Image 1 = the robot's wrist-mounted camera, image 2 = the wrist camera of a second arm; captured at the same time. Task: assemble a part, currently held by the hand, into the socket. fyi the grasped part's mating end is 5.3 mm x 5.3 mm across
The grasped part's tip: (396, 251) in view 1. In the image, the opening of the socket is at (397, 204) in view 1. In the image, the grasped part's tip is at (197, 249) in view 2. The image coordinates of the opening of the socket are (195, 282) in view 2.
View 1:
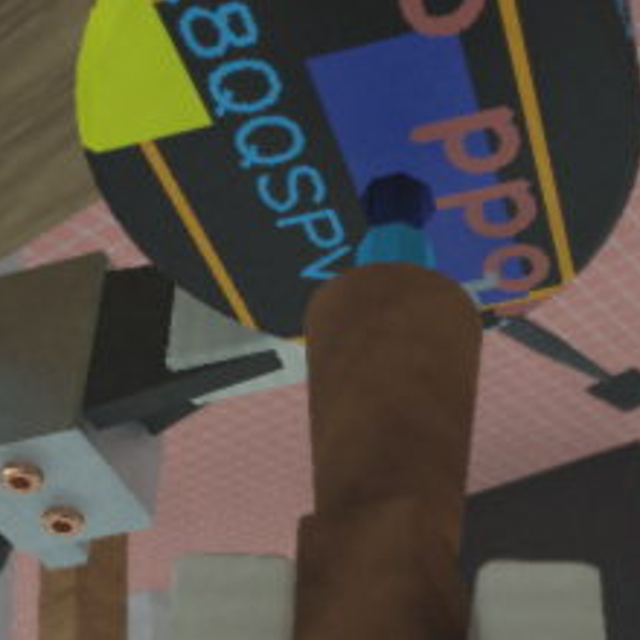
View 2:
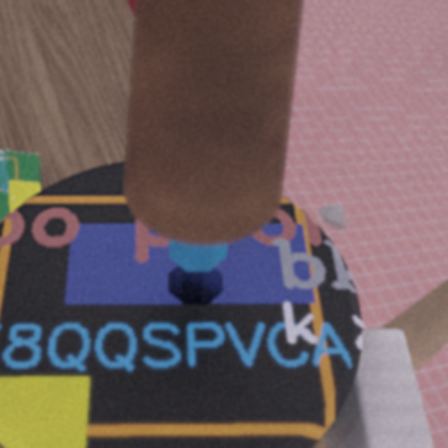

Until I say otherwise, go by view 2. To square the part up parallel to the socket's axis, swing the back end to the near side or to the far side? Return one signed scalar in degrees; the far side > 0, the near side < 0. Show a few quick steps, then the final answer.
If it were straight, the part would be seen about 39° from end-on
It's seen about 39° from end-on
Its back end leans 39 - 39 = 0°
Answer: 0
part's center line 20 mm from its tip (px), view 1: (390, 465)
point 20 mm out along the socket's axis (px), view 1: (392, 404)
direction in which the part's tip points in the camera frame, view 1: [0.00, -0.85, 0.52]
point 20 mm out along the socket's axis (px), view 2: (210, 117)
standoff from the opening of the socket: 5.2 mm
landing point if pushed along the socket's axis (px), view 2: (194, 282)
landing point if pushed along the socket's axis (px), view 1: (397, 203)
